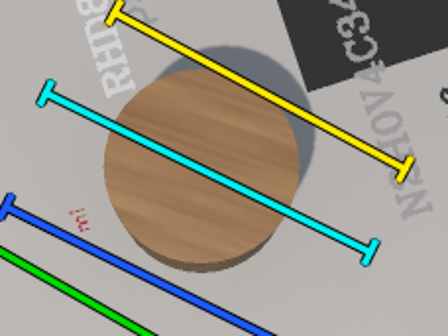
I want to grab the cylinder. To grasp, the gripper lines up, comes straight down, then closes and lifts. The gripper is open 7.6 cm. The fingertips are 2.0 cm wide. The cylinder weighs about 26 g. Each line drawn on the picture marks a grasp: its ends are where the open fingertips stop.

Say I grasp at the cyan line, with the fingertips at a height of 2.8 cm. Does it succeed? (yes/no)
yes
